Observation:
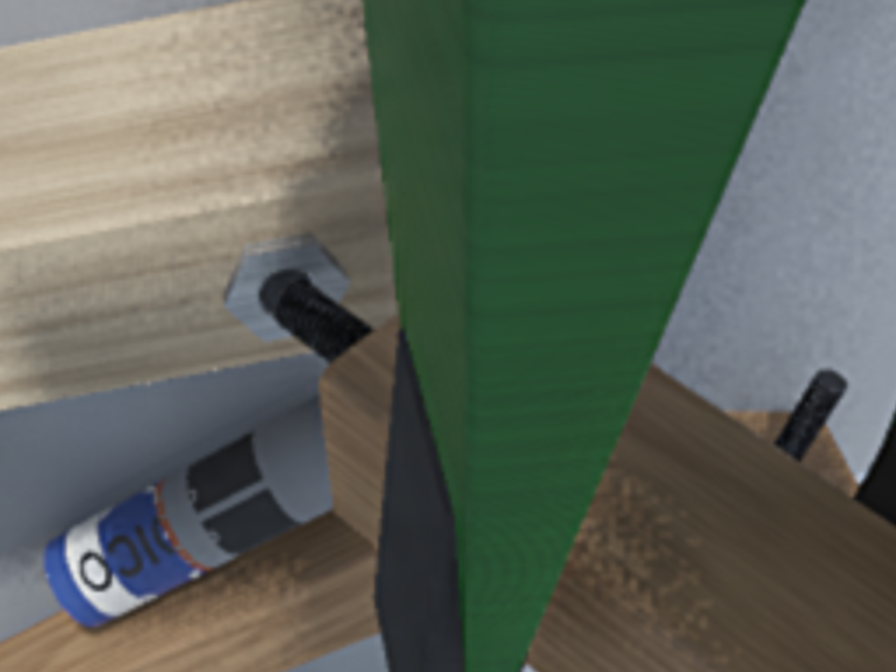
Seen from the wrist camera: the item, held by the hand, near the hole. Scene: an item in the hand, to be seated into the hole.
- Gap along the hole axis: 2.8 mm
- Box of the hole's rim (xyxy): [259, 271, 315, 316]
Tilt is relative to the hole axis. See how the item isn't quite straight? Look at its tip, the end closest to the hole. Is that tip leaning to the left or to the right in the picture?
Left
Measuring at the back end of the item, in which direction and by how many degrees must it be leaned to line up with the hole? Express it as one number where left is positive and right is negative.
+33.9°
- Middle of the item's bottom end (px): (291, 301)
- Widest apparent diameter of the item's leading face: 52 px
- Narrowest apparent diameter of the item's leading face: 30 px
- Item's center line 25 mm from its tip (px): (450, 419)
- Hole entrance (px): (287, 294)
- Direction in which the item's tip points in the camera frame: [-0.66, -0.60, 0.46]
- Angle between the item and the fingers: 89.7°
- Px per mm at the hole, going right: 8.7
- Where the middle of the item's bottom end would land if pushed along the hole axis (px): (288, 285)
